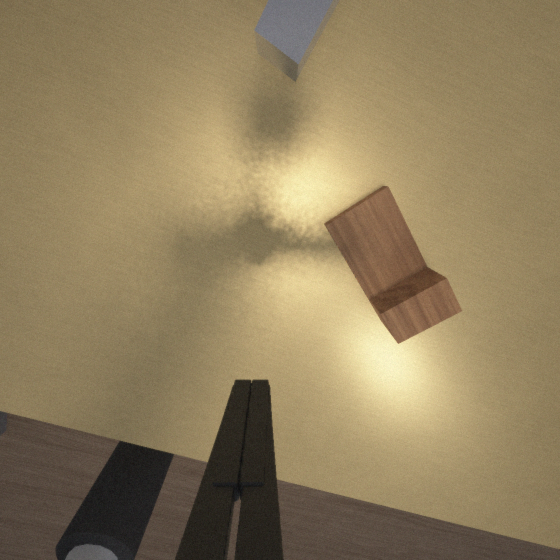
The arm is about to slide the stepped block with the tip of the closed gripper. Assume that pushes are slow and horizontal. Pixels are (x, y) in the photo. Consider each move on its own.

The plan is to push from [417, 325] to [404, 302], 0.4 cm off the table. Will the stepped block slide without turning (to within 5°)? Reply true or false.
true

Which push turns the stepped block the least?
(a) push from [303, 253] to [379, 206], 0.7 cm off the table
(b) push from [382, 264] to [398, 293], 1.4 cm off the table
(b)

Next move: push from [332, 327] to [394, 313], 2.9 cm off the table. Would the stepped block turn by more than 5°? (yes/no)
yes

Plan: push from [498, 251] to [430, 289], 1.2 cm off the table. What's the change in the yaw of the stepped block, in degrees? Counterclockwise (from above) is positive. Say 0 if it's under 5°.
-11

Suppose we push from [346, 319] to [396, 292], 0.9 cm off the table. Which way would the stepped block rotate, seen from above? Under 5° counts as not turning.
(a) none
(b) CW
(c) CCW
c

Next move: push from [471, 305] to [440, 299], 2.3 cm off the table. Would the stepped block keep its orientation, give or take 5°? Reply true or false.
true
